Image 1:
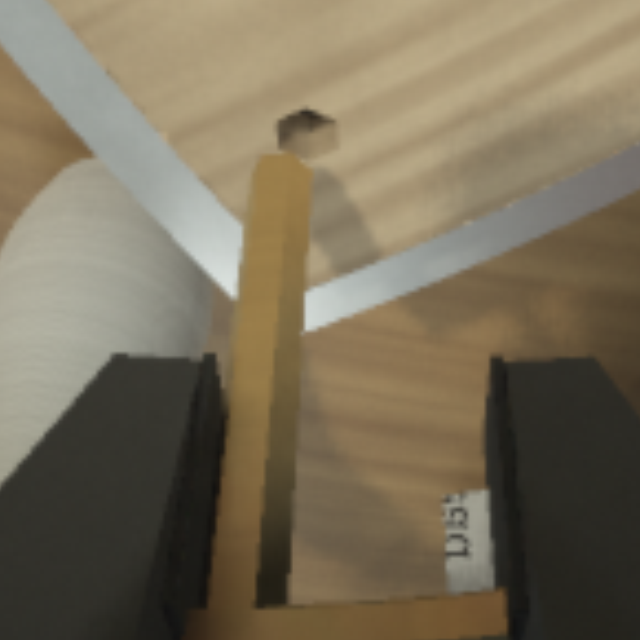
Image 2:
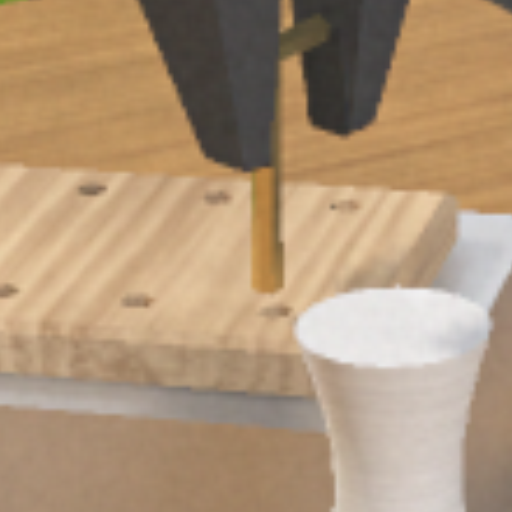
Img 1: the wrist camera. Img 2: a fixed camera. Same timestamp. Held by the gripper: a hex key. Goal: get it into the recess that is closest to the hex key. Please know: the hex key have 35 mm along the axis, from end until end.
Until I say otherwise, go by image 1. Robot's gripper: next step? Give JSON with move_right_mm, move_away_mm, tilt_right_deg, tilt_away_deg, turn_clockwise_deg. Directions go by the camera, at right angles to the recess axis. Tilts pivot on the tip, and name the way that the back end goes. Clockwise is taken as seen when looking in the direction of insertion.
{"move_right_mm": 1.4, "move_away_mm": -0.4, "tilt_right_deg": -1, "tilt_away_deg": -2, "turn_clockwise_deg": -22}
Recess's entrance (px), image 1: (307,135)
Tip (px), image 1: (281,171)
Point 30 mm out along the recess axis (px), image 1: (272,512)
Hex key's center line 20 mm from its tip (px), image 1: (258,420)
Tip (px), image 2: (267,289)
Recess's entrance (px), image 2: (275,311)
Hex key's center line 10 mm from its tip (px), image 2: (266,219)
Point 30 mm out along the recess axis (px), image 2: (266,98)
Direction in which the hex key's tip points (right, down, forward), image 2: [0.01, 0.96, 0.28]
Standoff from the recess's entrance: 4 mm
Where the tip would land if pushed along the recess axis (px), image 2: (268,315)
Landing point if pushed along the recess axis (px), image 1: (285,137)
